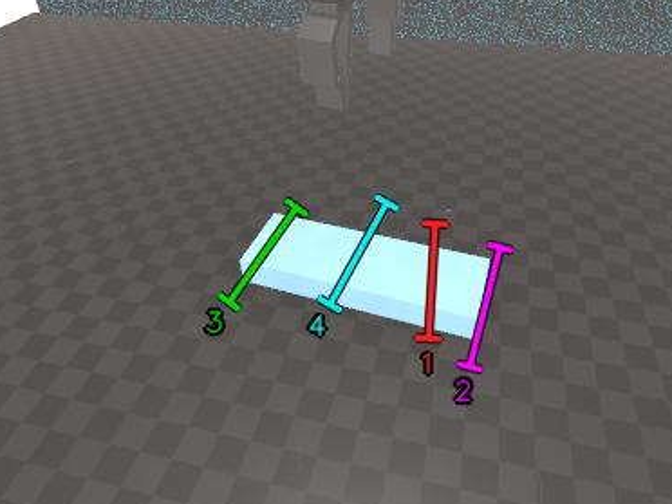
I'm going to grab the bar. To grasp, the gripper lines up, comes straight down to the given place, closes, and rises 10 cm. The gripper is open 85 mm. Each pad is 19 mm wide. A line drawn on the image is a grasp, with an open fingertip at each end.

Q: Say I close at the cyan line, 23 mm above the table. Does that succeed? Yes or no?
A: No
